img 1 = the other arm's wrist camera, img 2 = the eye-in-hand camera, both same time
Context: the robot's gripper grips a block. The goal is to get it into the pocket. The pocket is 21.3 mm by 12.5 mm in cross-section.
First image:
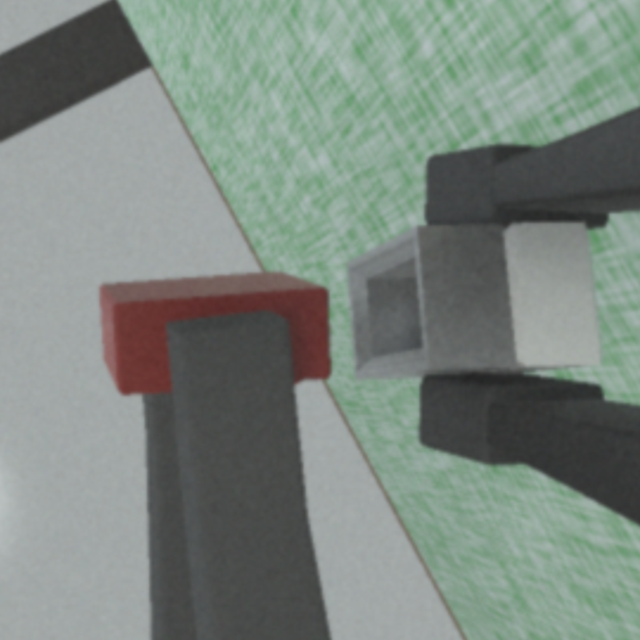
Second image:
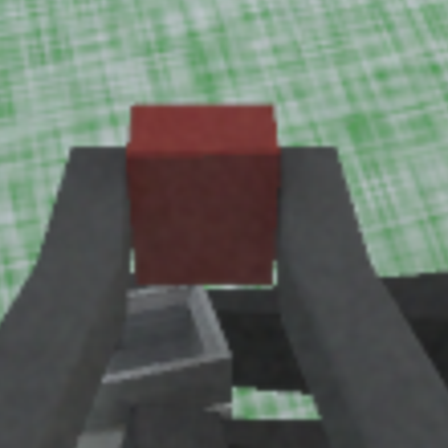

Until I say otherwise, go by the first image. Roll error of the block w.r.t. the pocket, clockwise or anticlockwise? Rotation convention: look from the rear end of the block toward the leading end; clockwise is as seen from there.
clockwise

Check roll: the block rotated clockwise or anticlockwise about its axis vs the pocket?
clockwise

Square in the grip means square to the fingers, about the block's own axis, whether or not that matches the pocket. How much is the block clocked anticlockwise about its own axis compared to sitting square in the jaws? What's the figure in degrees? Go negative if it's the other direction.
0

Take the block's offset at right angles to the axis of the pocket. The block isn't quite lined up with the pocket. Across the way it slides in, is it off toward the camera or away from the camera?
toward

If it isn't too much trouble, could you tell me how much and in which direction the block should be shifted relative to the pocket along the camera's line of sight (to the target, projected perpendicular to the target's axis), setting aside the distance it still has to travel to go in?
11.9 mm away from the camera

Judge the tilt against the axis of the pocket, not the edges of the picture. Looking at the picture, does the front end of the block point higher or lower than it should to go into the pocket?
higher

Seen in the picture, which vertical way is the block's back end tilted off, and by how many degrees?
Down, 3°
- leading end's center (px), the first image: [305, 320]
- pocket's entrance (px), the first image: [383, 310]
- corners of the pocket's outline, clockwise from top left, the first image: [354, 279], [409, 253], [417, 347], [360, 358]
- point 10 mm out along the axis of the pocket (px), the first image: [314, 311]
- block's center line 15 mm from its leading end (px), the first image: [191, 329]
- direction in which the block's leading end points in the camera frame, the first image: [0.99, -0.07, 0.07]
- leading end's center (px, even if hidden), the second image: [204, 261]
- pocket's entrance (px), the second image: [132, 332]
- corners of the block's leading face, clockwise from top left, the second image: [143, 238], [265, 238], [268, 284], [140, 285]
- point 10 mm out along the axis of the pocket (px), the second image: [127, 288]
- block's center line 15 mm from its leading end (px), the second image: [203, 187]
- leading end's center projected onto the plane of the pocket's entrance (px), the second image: [206, 328]
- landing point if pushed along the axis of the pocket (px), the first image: [417, 317]
